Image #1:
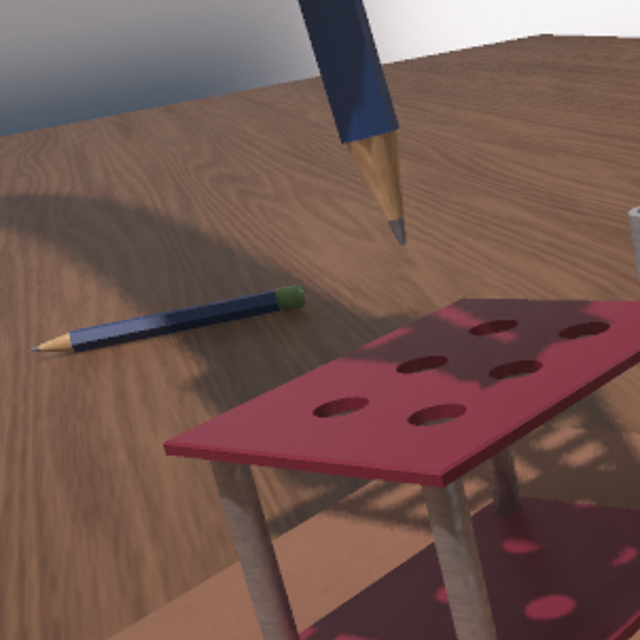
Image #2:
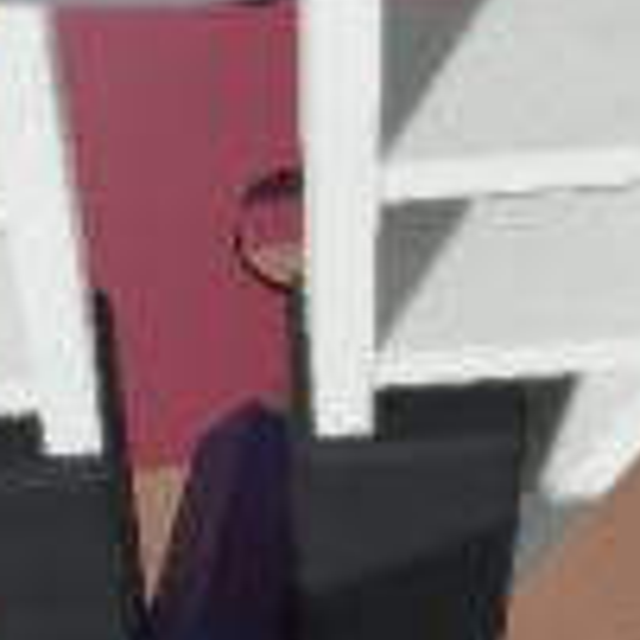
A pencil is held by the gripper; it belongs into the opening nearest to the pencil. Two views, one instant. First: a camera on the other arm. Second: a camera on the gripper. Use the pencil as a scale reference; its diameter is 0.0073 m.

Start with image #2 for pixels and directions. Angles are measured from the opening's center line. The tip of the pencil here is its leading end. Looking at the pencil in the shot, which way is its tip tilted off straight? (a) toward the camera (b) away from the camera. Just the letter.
b
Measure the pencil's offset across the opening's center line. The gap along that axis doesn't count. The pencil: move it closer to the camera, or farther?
Closer
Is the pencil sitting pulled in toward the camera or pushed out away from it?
Pushed out away from the camera, 0.7 mm.
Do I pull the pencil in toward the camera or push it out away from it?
Pull it in toward the camera, 0.7 mm.
